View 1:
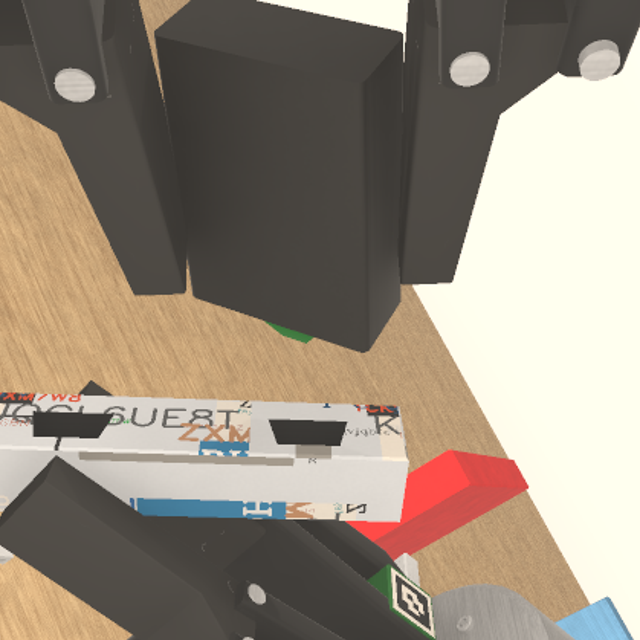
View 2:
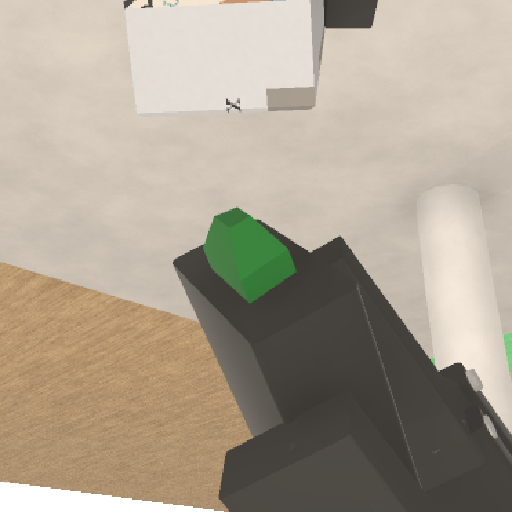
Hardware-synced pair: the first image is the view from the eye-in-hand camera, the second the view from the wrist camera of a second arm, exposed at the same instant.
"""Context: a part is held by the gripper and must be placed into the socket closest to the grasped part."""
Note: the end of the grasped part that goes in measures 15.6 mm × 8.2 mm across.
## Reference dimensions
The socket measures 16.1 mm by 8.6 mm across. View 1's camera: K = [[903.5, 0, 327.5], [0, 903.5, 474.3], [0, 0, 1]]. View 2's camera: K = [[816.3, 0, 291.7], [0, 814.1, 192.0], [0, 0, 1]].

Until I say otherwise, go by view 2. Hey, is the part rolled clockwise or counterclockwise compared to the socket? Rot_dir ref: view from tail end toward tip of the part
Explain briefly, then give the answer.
Across its tip, its midline runs from (221, 222) to (243, 211)
Matched to the socket, that would run from (221, 220) to (244, 213)
So it's rolled about 28° clockwise
Answer: Clockwise

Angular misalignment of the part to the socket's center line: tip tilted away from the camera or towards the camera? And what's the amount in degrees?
4° towards

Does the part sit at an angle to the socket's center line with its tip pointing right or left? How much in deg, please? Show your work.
Tip at (232, 216)
30 mm back along its center line: (299, 385)
If it were straight, that would be at (248, 403)
The difference has a component of 53.1 px right
At about 6.59 px/mm, that's 53.1 / 6.59 = 8.1 mm
Its tail end leans asin(8.1 / 30) = 16° that way, so its tip points left
Answer: 16° left

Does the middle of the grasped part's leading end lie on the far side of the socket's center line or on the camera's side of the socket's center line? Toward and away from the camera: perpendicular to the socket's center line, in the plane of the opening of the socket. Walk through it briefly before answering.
View 2: tip at (232, 216), socket at (257, 82)
View 1: tip at (298, 333), socket at (308, 432)
Let g be the gap along the axis, d the offset away from view 2's camera, and s the offset to the right in view 2
s ≈ -4.7 mm
In view 2 it looks 18.4 mm out along the axis: 0.99 g - 0.17 d = 18.4
In view 1 it looks -3.0 mm across the axis (right is positive): -1.0 d - 0.07 s = -3.0
Solving: g = 19.2 mm, d = 3.3 mm
Answer: Far side
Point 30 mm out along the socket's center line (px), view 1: (316, 294)
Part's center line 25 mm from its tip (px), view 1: (291, 225)
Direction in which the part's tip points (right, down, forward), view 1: [0.03, 0.60, 0.80]
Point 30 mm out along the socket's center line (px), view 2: (272, 294)
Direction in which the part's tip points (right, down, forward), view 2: [-0.32, -0.88, -0.36]
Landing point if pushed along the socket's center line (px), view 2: (221, 80)
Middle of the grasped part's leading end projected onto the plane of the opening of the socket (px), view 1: (294, 417)
